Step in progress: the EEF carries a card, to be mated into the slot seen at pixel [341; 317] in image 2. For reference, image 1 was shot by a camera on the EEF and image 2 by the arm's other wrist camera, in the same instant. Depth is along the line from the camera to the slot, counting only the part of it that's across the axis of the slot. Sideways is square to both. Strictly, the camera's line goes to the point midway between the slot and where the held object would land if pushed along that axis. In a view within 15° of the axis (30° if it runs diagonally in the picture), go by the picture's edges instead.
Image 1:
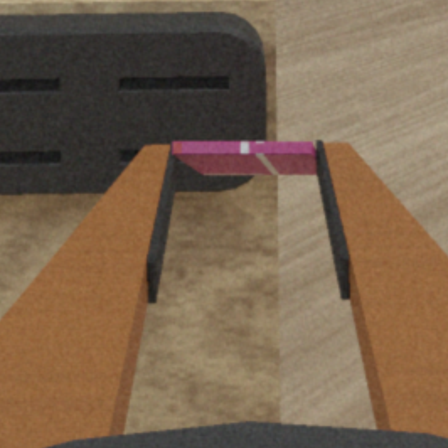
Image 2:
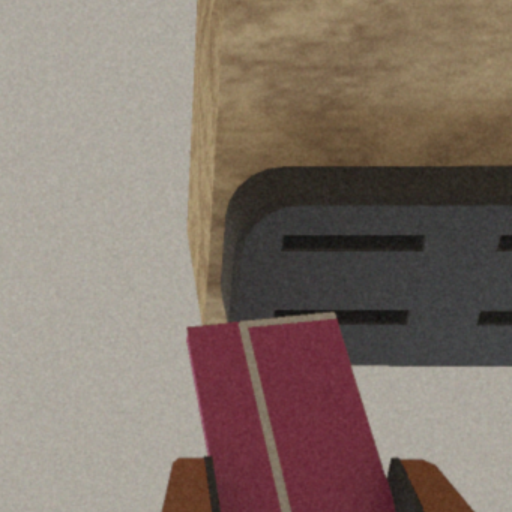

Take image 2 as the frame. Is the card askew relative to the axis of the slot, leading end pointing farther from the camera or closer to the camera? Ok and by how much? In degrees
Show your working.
If it were straight, the card would be seen about 38° from end-on
It's seen about 69° from end-on
Its rear end leans 69 - 38 = 31° farther from the camera, so its leading end points closer to the camera
Final answer: 31° closer

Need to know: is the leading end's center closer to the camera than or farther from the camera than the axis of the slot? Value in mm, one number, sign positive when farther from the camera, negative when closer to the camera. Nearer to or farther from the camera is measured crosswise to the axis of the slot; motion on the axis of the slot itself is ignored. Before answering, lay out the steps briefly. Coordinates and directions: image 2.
Image 2: leading end at (259, 321), slot at (341, 317)
Image 1: leading end at (262, 169), slot at (174, 83)
Let g be the gap along the axis, d the offset away from image 2's camera, and s the offset to the right in image 2
s ≈ -13.2 mm
In image 2 it looks -3.8 mm out along the axis: 0.64 g + 0.77 d + 0.06 s = -3.8
In image 1 it looks 11.9 mm out along the axis: 0.33 g - 0.75 d + 0.58 s = 11.9
Solving: g = 17.4 mm, d = -18.4 mm
Final answer: -18.4
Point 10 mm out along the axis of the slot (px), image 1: (170, 99)
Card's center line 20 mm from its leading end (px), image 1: (250, 157)
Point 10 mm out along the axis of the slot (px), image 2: (356, 351)
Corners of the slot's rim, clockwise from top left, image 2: (275, 310), (408, 311), (406, 323), (274, 323)
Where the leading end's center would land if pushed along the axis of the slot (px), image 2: (242, 263)
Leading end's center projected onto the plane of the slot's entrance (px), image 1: (260, 135)
